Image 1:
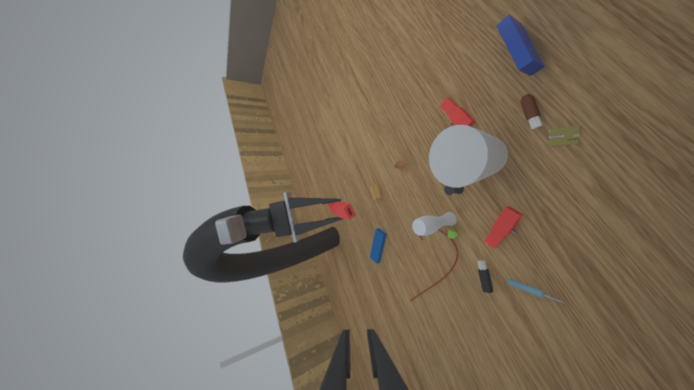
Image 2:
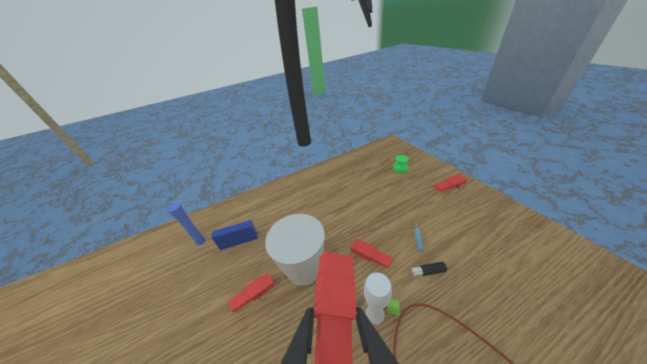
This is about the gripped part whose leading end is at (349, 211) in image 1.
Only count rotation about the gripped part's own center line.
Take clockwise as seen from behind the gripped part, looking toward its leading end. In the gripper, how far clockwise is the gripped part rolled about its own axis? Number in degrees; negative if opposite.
19
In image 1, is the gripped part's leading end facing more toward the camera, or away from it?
Toward
